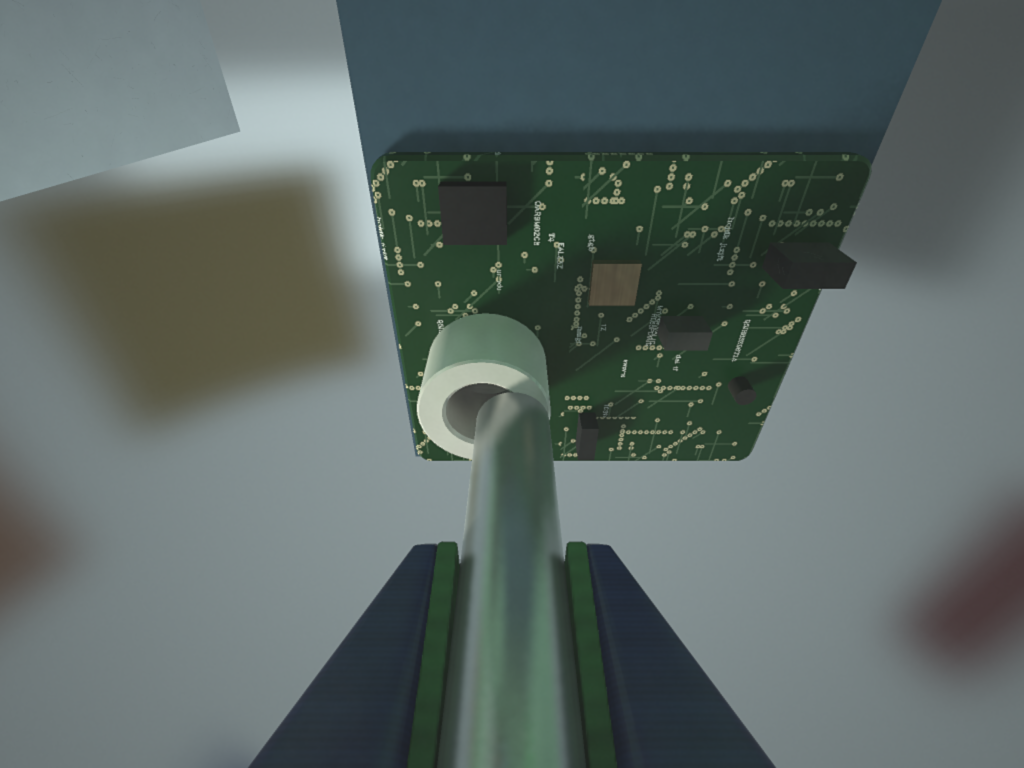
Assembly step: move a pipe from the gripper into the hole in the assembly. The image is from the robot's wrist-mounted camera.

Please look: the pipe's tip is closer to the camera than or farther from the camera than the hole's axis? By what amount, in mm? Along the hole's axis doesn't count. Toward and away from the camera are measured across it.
0.8 mm farther
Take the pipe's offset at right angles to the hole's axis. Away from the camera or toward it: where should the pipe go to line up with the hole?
Toward it
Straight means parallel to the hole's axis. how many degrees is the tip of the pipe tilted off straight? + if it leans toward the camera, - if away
-6°
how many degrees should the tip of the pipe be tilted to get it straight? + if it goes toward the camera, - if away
+6°
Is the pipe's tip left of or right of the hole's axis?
Right
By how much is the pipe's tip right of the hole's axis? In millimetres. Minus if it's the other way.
5.4
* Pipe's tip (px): [512, 423]
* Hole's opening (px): [483, 415]
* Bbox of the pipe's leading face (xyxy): [476, 392, 549, 451]
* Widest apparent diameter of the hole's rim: 77 px
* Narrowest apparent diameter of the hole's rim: 58 px
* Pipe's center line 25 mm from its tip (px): [512, 529]
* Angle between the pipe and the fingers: 6°
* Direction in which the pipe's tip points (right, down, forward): [0.00, -0.52, 0.85]
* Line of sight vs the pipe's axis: 36°
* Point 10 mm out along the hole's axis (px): [481, 455]
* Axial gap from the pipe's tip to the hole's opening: 0.8 mm
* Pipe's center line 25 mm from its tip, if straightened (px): [513, 541]
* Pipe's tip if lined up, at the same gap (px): [483, 418]
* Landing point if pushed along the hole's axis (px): [512, 419]
